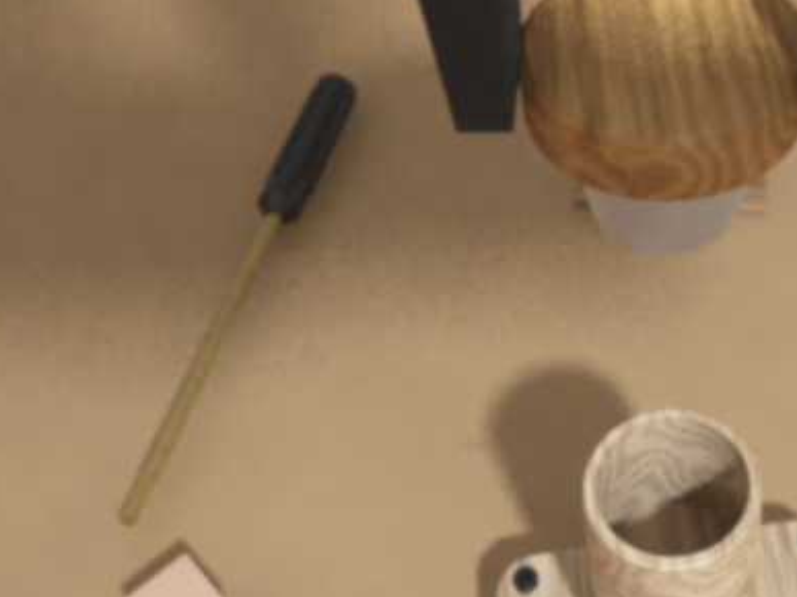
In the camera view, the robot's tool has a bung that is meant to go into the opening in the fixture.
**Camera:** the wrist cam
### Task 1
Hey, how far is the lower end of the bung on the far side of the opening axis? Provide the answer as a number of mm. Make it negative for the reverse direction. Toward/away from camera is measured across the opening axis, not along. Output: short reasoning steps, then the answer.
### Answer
Lower end at (665, 197), opening at (672, 483)
Gap along the axis ≈ 62.3 mm
Pushed straight in, it lands at (671, 476)
Its miss has a component of 7.5 px farther from the camera
Scale that way ≈ 5.75 px/mm
Offset = 7.5 / 5.75 = 1.3 mm
=> 1.3
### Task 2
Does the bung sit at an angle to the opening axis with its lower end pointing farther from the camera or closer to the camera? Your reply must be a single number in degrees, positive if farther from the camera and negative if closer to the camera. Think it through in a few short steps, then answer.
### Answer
If it were straight, the bung would be seen about 44° from end-on
It's seen about 42° from end-on
Its top leans 44 - 42 = 2° closer to the camera, so its lower end points farther from the camera
=> 2
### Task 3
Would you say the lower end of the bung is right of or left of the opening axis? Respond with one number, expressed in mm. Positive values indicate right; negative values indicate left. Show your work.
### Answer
Lower end at (665, 197), opening at (672, 483)
Gap along the axis ≈ 62.3 mm
Pushed straight in, it lands at (671, 476)
Its miss has a component of 0.3 px left
Scale that way ≈ 6.43 px/mm
Offset = 0.3 / 6.43 = 0.0 mm
=> 0.0
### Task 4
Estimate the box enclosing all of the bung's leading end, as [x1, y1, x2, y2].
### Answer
[591, 144, 738, 255]
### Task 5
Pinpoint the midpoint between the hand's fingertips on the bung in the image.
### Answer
(665, 85)
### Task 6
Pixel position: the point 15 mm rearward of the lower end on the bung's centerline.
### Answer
(665, 111)
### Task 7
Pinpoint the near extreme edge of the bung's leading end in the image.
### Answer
(666, 255)
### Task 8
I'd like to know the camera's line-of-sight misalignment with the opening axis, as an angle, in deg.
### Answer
32
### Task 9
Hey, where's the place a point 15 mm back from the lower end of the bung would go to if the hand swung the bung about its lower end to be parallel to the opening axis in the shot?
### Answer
(663, 108)
